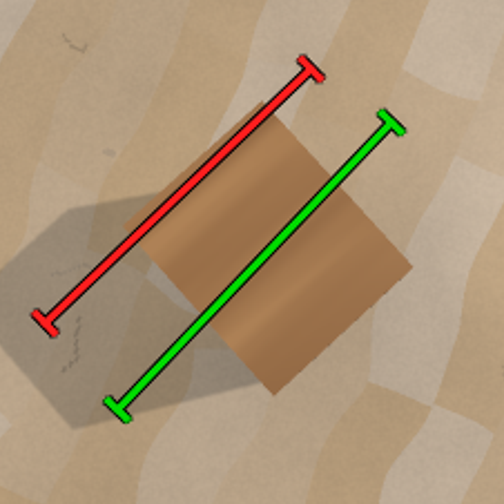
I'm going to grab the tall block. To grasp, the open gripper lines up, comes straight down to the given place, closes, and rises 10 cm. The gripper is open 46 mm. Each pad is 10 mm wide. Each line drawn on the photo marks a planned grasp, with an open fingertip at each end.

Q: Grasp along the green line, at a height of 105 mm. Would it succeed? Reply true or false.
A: false
